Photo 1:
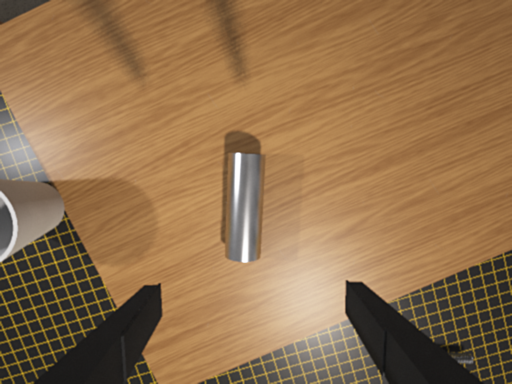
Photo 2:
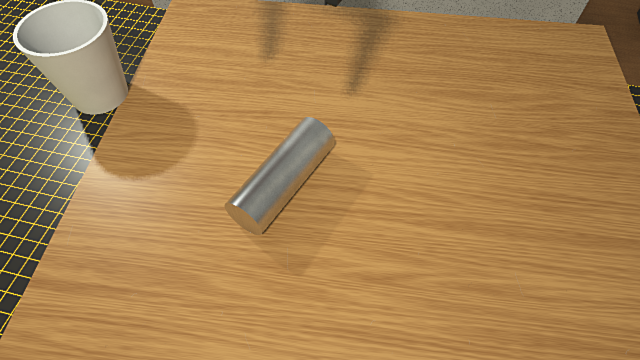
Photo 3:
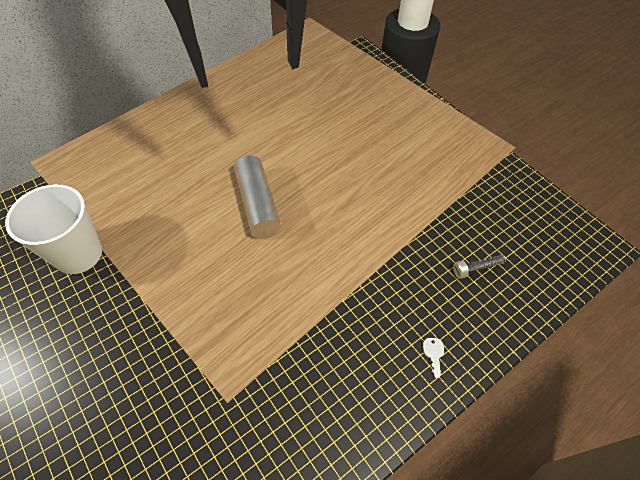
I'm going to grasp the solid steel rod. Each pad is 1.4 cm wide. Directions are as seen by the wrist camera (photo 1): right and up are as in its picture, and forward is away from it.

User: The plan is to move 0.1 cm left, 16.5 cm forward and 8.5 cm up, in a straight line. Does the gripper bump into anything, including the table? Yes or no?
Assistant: No

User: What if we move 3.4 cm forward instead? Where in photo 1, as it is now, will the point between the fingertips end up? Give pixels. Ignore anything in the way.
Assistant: (254, 275)

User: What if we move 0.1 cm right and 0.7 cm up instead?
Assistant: (255, 279)

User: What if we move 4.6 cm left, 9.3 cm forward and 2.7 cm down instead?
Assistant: (190, 290)

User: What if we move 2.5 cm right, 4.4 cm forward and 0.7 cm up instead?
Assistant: (300, 258)

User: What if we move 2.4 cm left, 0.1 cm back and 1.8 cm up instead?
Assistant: (193, 255)
